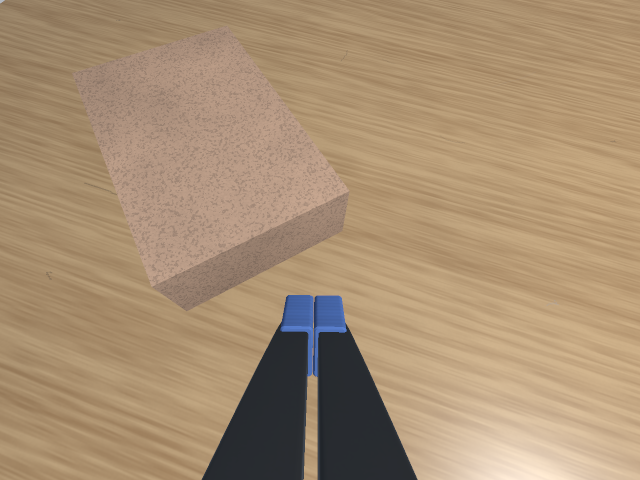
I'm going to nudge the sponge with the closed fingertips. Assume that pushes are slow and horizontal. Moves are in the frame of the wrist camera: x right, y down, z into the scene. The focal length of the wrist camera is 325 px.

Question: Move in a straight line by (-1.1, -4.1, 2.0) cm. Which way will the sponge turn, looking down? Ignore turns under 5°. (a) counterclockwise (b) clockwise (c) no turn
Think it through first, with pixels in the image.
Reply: The push goes from (313, 317) to (285, 200).
In the image, it goes mostly up.
The center of mass is at (209, 153). Projected to the push's height, it's at (213, 163).
The push's line passes right of the center of mass.
Pushing up, right of the center of mass, turns it counterclockwise.
Answer: a
